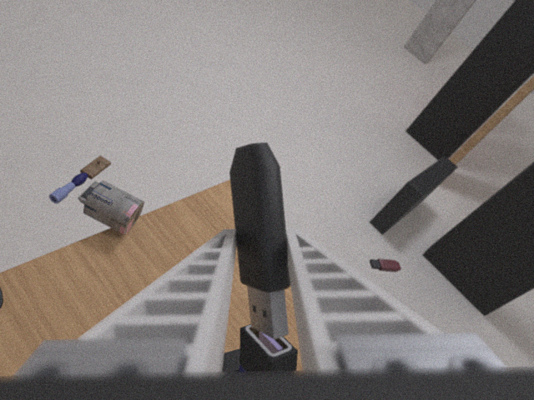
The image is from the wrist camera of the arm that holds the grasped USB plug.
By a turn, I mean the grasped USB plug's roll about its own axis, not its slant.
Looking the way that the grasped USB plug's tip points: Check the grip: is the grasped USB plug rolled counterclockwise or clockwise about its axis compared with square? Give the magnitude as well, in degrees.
counterclockwise, 29.3 deg
